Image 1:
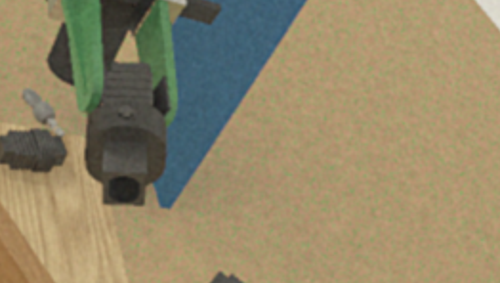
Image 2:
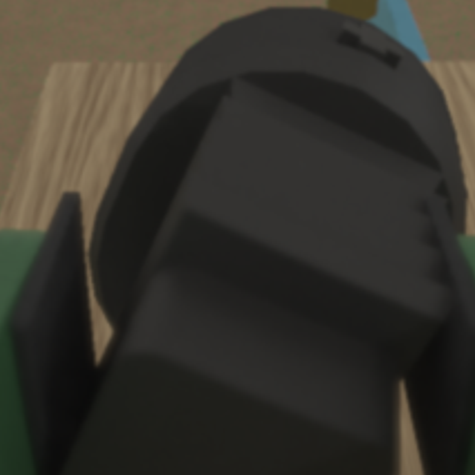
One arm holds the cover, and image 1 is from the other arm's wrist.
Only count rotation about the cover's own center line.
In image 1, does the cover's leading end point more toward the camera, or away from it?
toward
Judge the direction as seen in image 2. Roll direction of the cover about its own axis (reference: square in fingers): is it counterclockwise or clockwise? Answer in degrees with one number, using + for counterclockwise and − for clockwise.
-23.4
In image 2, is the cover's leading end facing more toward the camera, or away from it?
away
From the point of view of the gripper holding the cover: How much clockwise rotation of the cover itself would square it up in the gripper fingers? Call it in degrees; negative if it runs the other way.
-23.4
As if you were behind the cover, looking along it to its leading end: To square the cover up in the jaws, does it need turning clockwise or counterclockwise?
counterclockwise
